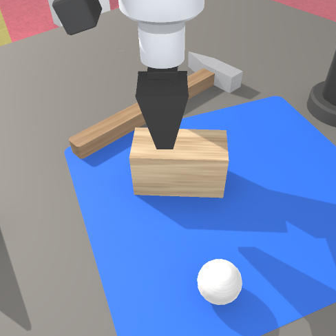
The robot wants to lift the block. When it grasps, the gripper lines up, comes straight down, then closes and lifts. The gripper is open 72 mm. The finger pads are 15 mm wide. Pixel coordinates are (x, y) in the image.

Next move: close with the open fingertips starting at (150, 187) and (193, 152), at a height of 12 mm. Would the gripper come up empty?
Yes
